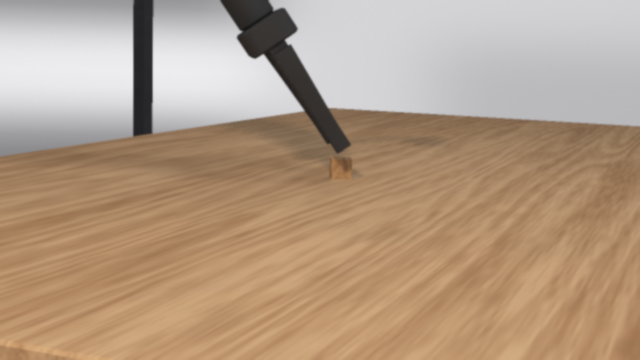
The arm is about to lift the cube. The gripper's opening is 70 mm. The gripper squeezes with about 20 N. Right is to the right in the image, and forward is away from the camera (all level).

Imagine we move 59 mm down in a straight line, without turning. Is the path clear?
No
